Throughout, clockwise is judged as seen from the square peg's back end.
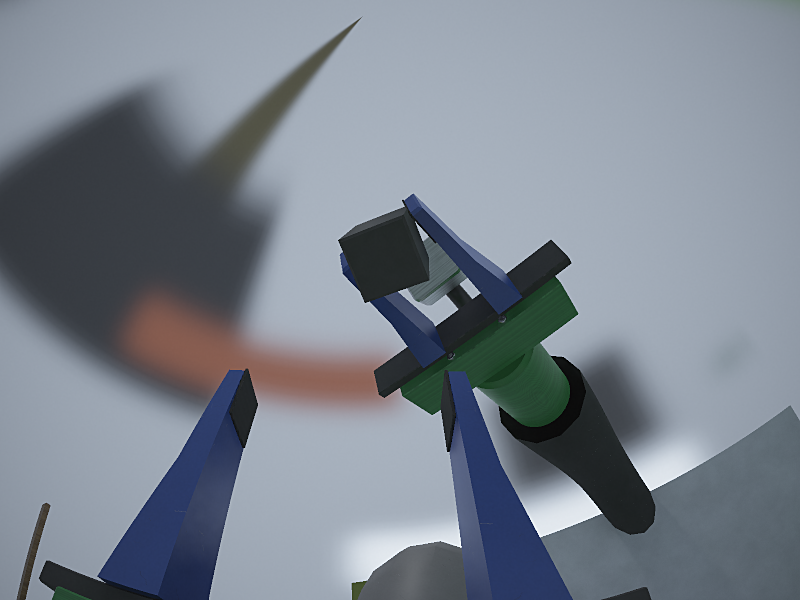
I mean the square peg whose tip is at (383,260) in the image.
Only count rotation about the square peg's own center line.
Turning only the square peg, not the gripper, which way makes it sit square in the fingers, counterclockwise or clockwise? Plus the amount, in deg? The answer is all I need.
18° clockwise

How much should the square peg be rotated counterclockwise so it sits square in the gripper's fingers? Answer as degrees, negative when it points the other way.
-18
